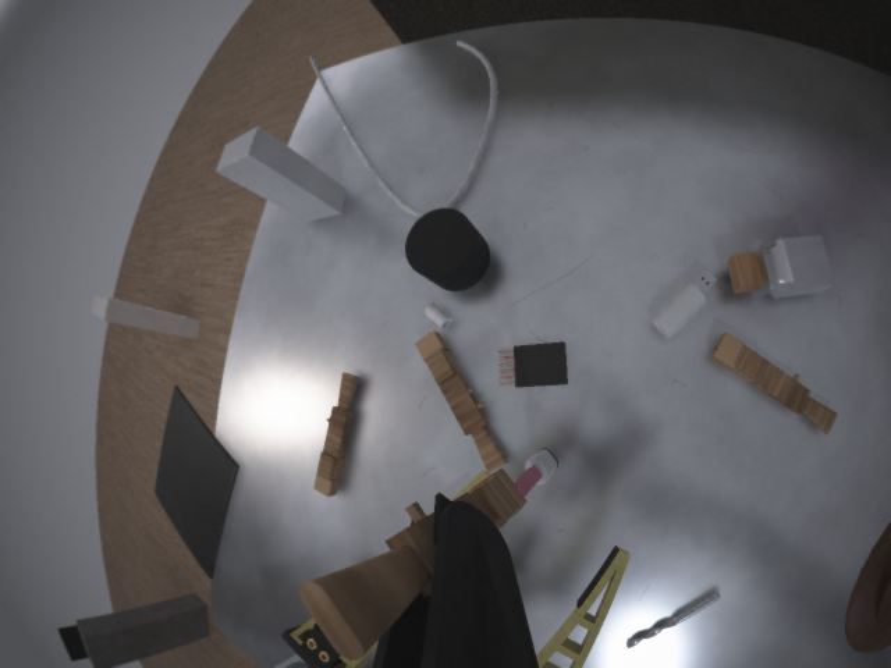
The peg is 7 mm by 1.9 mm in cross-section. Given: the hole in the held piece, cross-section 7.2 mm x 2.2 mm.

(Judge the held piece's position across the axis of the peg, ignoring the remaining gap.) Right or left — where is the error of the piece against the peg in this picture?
Left
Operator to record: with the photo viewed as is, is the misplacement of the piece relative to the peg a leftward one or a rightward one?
Leftward
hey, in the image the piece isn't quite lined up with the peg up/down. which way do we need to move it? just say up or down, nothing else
down
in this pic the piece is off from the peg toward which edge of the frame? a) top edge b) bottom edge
a
